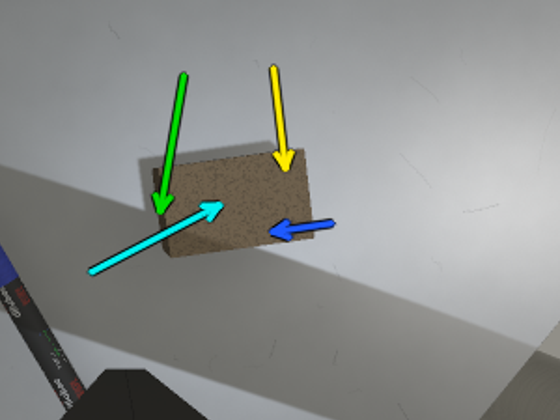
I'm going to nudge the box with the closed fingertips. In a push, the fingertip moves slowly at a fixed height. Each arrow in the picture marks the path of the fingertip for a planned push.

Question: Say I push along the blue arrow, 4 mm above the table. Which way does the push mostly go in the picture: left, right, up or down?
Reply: left

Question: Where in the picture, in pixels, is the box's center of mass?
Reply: (228, 201)

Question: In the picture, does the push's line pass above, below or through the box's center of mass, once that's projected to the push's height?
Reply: Below it

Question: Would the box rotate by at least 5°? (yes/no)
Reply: yes
